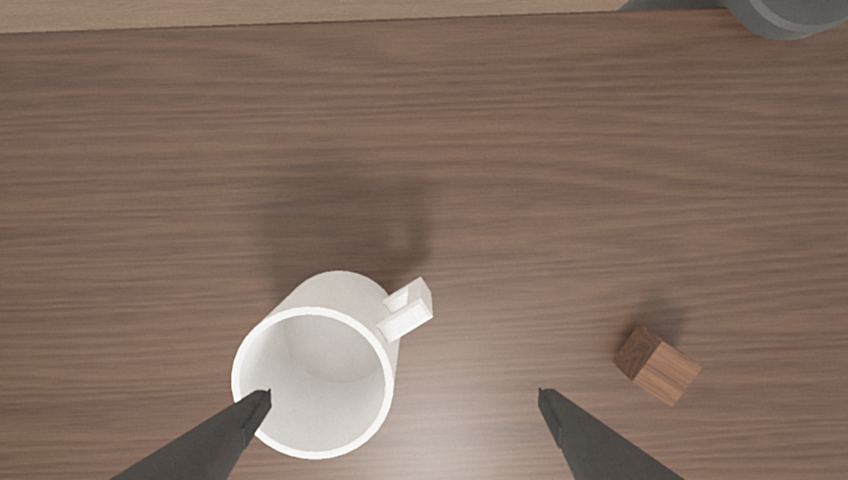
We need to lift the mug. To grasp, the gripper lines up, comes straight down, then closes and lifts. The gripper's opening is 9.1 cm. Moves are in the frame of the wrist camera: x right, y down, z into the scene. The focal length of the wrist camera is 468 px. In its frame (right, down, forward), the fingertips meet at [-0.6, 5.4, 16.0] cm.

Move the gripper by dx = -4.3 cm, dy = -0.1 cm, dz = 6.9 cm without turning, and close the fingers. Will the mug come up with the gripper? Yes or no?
No

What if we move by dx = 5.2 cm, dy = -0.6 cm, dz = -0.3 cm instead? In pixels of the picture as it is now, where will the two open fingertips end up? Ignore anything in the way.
[423, 382] and [694, 381]

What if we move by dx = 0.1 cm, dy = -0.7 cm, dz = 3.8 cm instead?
[303, 351] and [518, 350]

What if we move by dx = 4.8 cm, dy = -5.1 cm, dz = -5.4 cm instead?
[408, 252] and [810, 251]

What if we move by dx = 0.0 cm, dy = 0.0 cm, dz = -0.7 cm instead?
[264, 405] and [543, 404]

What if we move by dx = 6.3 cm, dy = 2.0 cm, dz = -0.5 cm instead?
[458, 463] and [732, 462]

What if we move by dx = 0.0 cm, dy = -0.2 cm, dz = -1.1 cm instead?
[260, 401] and [546, 400]

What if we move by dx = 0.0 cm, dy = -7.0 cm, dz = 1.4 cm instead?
[283, 197] and [529, 196]
